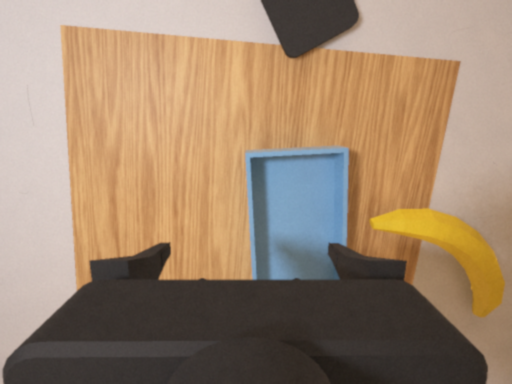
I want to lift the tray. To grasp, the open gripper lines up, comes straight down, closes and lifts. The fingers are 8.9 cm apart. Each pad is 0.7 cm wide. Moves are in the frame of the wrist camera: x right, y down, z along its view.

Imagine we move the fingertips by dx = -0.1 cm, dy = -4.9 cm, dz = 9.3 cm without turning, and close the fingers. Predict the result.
The fingers miss it, and close on air.
